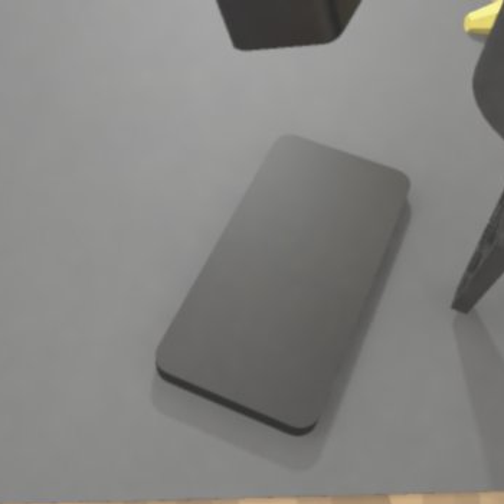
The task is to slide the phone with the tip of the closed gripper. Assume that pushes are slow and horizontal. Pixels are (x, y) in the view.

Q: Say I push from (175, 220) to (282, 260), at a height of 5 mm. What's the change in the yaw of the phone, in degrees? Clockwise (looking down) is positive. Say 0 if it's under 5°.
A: 0
